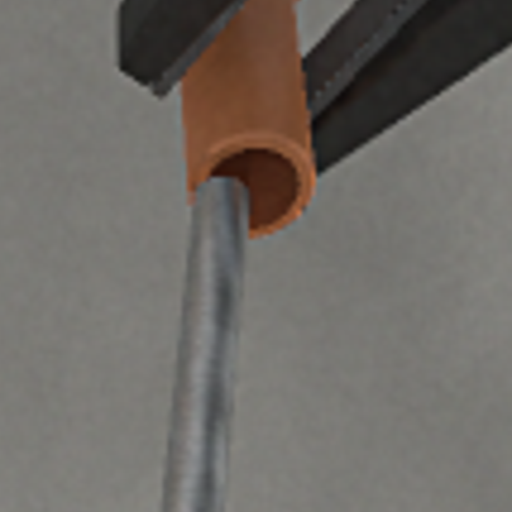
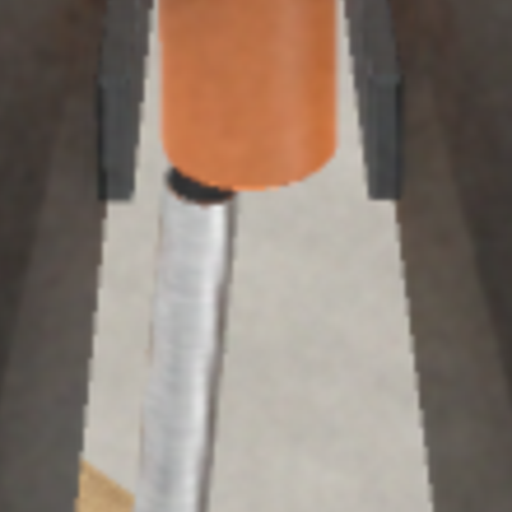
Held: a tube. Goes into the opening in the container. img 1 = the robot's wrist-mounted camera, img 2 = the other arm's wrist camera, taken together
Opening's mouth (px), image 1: [251, 189]
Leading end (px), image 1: [221, 201]
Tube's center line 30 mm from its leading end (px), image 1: [196, 468]
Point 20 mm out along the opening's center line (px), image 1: [268, 359]
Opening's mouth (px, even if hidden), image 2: [250, 144]
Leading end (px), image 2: [202, 180]
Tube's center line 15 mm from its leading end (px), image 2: [183, 381]
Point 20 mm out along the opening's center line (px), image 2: [253, 431]
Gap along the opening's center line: 3 mm
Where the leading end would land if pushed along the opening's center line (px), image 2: [201, 139]
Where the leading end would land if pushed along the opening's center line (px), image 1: [219, 178]

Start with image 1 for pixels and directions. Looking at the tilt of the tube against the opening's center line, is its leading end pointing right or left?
Right

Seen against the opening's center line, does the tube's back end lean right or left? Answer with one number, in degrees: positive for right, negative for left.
-7

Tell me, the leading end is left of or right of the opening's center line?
Left

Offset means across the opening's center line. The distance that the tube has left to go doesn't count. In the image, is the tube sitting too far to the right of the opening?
No

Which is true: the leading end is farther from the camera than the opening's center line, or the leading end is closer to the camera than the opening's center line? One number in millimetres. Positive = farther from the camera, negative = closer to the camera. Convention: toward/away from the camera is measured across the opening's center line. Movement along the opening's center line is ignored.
-2

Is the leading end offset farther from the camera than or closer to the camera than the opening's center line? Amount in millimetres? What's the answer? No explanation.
Closer, 2 mm

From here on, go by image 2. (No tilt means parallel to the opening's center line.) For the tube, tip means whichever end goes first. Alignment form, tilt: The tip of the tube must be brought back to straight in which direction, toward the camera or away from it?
The tip must be brought back 4° away from the camera.

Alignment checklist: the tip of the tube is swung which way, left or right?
right

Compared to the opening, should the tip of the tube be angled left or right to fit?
Left.
